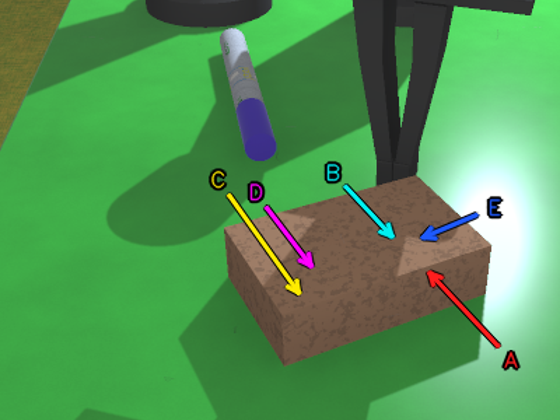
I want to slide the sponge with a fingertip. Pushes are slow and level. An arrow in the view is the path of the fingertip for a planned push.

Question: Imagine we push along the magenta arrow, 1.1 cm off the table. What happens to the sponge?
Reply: It slides, and turns counterclockwise by about 25° (seen from above).
